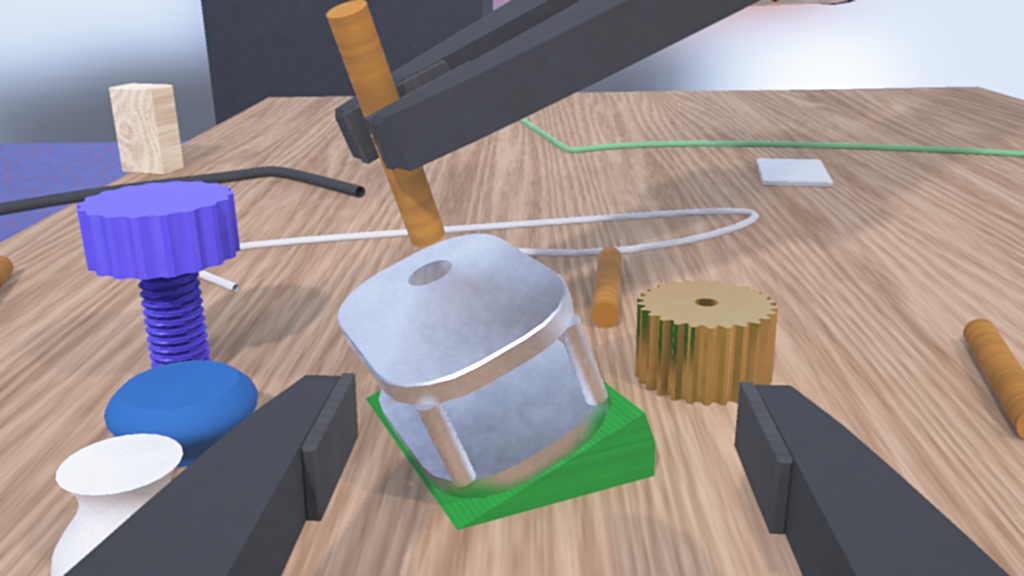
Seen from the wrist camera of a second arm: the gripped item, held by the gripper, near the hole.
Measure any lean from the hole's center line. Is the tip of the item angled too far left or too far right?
Too far left
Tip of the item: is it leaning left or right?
Left.
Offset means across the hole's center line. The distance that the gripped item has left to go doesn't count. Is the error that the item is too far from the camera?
Yes
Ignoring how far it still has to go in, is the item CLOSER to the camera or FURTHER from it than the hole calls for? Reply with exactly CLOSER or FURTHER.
FURTHER
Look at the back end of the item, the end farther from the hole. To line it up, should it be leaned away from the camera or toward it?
Away
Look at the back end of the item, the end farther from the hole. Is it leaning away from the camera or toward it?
Toward it
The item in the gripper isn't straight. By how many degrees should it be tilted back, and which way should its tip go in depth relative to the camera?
9.4°, tip toward the camera
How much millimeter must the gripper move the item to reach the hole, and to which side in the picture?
3.1 mm to the left
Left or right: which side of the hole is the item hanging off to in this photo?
right
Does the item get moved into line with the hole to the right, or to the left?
left
